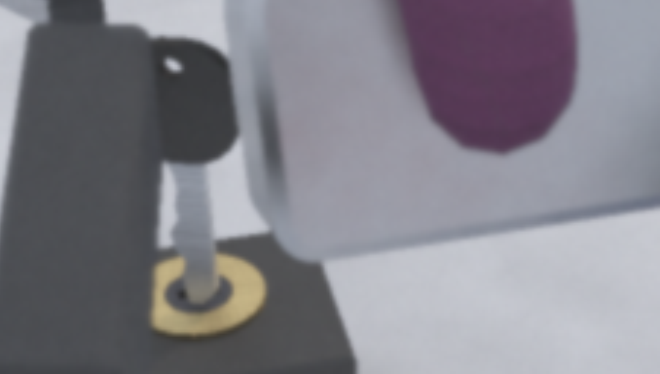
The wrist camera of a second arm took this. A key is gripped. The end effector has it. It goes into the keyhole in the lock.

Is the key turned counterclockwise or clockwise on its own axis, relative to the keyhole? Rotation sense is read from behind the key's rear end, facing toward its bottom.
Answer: clockwise
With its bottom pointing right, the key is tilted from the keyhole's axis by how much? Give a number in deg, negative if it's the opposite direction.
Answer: 0
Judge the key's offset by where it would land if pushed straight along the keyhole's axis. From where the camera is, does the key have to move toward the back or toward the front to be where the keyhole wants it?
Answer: back
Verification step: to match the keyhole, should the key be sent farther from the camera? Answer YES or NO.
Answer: YES
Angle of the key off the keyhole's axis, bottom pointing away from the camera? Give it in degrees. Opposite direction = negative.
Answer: 0
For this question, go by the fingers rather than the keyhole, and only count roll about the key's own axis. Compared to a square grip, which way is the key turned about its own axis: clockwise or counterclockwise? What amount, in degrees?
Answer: Hard to tell from this view: probably between 28 degrees clockwise and 1 degree counterclockwise. I'd look again from closer, or from another side.
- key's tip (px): [198, 298]
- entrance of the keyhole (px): [198, 292]
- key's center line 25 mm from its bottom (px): [187, 192]
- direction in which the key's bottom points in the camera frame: [0.06, 0.84, 0.53]
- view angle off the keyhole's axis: 54 degrees
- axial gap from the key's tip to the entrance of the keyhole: 1.3 mm
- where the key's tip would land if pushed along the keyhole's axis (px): [199, 303]
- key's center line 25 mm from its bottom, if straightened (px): [187, 192]
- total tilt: 0 degrees
